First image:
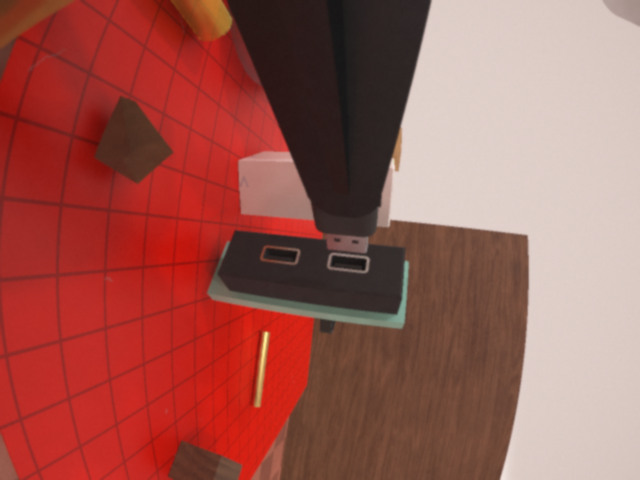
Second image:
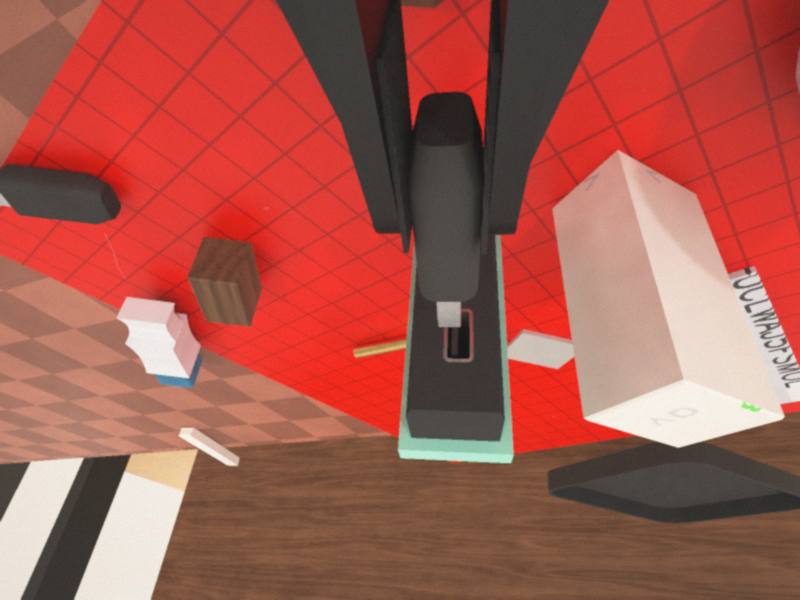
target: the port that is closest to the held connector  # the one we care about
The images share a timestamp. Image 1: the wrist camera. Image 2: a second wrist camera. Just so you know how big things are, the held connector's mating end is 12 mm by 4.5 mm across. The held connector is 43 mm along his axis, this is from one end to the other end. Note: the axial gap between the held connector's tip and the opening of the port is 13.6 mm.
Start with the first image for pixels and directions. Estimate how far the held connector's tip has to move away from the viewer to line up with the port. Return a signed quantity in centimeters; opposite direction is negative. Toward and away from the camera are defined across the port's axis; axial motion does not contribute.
0.19
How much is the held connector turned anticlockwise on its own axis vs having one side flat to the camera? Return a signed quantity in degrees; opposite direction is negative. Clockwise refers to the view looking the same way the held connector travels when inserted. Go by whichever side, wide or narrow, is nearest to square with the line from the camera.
-11
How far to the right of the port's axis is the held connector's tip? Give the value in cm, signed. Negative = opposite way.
0.01
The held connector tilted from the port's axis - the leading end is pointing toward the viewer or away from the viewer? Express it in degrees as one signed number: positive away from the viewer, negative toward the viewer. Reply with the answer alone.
0
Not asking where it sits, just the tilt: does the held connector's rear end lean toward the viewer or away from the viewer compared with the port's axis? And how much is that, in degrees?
0 deg
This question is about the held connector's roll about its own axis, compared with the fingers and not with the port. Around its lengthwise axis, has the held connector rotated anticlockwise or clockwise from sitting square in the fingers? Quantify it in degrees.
Anticlockwise, 2 deg
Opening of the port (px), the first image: (348, 262)
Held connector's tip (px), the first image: (347, 245)
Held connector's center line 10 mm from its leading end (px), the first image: (346, 225)
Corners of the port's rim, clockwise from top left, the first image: (331, 254), (367, 258), (365, 271), (329, 267)
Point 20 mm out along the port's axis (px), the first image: (346, 228)
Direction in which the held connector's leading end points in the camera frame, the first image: [0.10, 0.57, 0.82]
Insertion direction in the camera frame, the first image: [0.10, 0.57, 0.82]
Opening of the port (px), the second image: (458, 334)
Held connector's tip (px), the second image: (449, 302)
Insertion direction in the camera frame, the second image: [0.10, 0.57, 0.82]
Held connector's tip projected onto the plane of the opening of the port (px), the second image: (450, 336)
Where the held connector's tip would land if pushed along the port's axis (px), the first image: (348, 267)
